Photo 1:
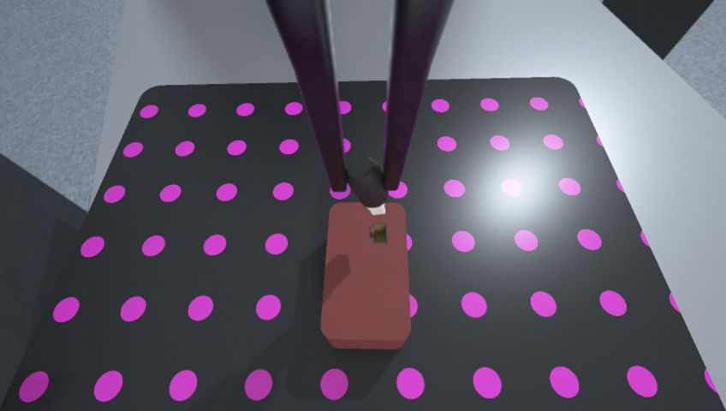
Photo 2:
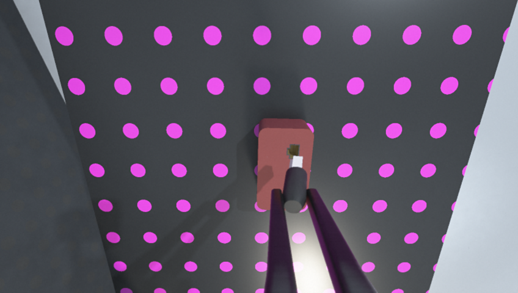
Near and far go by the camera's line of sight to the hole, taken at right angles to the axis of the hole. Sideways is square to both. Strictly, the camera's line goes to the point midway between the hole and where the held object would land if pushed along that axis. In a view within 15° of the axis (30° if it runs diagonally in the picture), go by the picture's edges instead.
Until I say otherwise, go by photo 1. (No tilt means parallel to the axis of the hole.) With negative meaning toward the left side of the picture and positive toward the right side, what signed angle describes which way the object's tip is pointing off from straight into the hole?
+10.1°

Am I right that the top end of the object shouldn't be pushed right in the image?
No

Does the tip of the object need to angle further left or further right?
Further left

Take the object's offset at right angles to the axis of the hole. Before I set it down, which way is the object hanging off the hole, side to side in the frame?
Left

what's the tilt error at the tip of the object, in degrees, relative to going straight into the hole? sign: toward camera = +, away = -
-11.5°

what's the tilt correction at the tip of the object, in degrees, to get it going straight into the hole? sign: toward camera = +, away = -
+11.5°

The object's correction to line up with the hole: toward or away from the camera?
Toward

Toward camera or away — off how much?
2.8 mm away from the camera.

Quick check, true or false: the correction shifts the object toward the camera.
True
